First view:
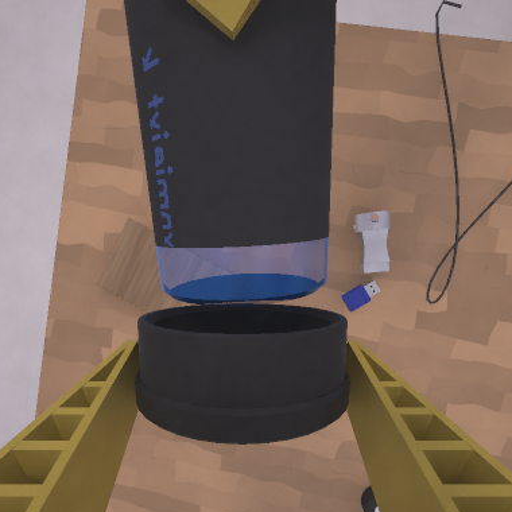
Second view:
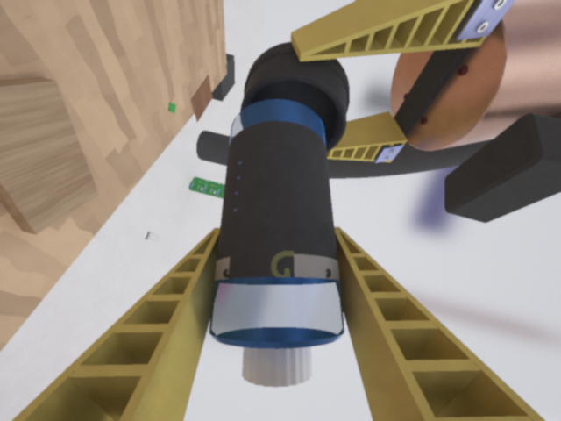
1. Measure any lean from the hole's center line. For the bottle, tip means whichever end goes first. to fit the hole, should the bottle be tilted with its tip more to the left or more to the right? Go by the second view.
right
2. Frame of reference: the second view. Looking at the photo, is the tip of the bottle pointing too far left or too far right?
It's pointing too far left.
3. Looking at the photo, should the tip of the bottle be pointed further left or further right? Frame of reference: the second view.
It should be pointed further right.
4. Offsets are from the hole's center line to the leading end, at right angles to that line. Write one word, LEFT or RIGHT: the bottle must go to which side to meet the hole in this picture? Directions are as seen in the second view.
RIGHT
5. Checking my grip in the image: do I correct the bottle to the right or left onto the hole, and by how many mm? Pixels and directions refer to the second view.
Right, 6.9 mm
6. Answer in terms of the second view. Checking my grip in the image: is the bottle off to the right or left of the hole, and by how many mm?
Left, 6.9 mm
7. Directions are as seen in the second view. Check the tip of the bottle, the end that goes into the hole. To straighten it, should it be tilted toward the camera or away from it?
Away from it
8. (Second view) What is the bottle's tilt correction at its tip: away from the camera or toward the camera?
The tip needs 2.0° away from the camera.
